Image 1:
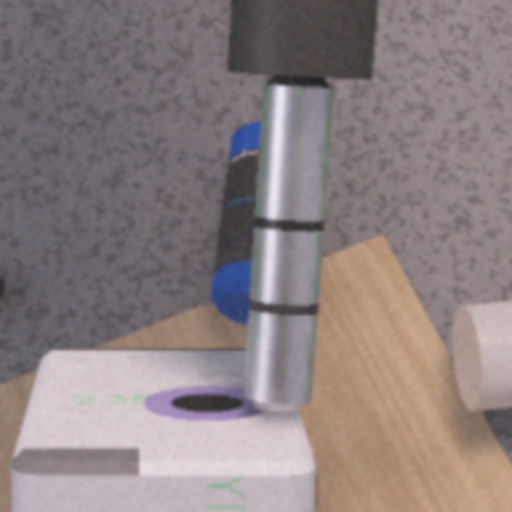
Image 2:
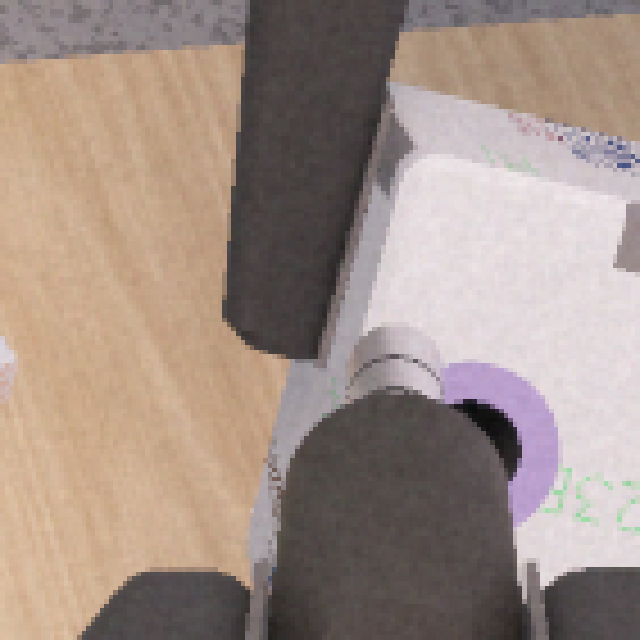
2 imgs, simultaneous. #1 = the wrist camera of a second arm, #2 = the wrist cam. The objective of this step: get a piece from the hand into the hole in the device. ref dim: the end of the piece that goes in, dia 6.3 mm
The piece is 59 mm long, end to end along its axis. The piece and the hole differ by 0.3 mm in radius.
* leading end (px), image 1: (277, 407)
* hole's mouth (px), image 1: (207, 403)
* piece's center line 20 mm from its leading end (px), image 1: (291, 189)
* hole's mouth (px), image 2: (469, 451)
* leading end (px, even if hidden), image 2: (395, 366)
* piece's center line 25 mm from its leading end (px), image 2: (395, 477)
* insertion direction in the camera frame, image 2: [-0.06, -0.12, 0.99]
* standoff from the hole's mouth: 1 mm
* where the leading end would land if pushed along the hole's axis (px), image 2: (394, 364)
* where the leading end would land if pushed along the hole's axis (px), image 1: (276, 416)
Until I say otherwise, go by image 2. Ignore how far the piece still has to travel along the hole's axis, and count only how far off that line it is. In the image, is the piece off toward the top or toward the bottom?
Top
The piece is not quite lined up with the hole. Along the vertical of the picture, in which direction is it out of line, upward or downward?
Upward
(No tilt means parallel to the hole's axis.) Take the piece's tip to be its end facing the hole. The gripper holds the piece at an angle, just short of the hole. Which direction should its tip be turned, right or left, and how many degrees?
Left, 4 degrees
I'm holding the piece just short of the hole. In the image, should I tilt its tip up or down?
Down
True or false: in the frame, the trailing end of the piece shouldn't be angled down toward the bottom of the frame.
True
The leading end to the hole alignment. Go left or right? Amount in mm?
right, 5 mm
